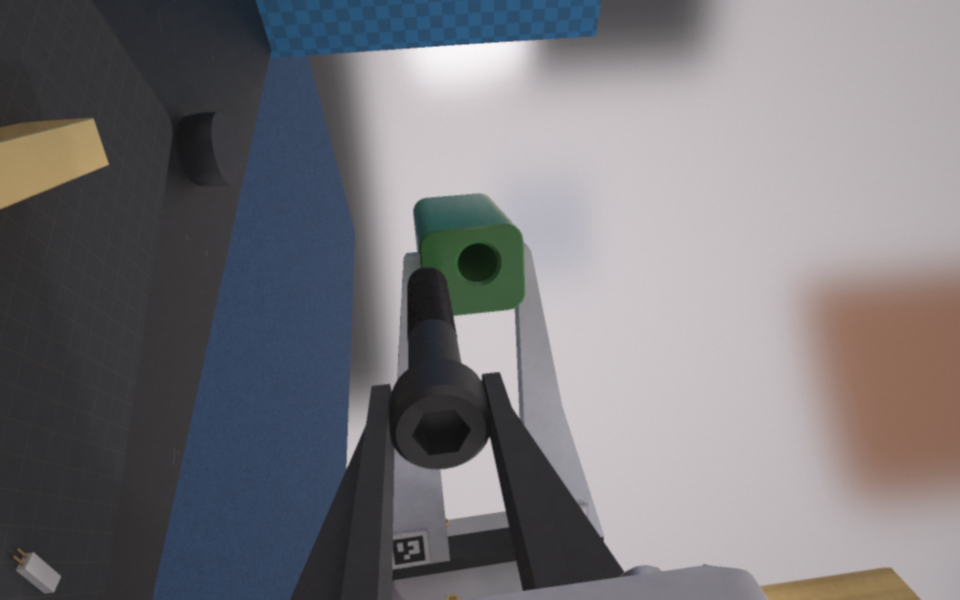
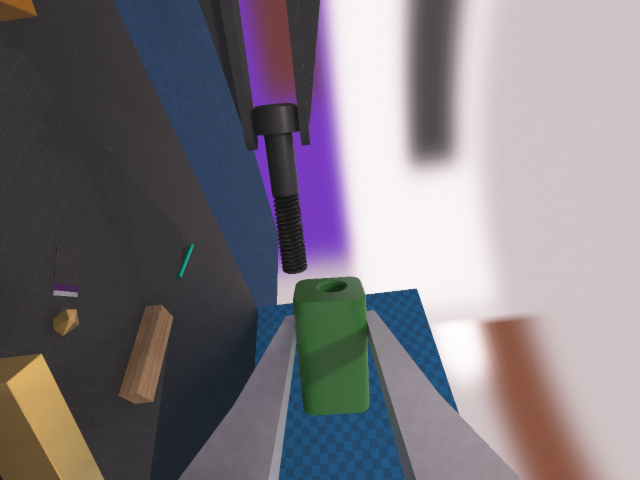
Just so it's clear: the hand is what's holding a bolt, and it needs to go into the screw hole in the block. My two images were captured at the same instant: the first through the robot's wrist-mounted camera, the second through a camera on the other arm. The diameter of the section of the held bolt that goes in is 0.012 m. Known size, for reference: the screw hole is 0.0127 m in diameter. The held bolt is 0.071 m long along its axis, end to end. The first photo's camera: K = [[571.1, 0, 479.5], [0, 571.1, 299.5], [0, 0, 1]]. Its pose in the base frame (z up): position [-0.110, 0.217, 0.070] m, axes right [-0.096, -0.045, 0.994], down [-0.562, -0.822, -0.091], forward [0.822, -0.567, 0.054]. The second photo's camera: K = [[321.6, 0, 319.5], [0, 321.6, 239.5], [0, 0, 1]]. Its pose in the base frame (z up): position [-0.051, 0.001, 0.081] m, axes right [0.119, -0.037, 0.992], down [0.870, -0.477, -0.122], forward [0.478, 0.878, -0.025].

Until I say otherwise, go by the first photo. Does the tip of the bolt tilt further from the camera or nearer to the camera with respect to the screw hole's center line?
nearer
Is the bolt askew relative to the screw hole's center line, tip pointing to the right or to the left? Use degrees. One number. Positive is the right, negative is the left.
2
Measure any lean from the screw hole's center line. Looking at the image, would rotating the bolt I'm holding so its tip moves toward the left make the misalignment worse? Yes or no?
No
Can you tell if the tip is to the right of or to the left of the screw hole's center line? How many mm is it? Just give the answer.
16.5 mm left
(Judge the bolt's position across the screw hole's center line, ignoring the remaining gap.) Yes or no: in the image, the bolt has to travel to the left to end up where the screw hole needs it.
No
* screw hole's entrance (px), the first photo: (478, 263)
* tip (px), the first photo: (427, 284)
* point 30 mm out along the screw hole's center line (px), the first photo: (493, 295)
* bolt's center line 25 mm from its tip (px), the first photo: (430, 321)
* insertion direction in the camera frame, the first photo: [-0.14, -0.34, 0.93]
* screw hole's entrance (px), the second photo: (331, 286)
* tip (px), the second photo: (295, 269)
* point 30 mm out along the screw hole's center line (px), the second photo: (327, 224)
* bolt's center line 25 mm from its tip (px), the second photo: (288, 217)
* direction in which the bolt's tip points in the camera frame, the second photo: [0.09, 0.95, 0.31]
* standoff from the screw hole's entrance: 10.3 mm
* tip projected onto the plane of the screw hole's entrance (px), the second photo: (296, 289)
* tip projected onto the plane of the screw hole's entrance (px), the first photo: (425, 274)
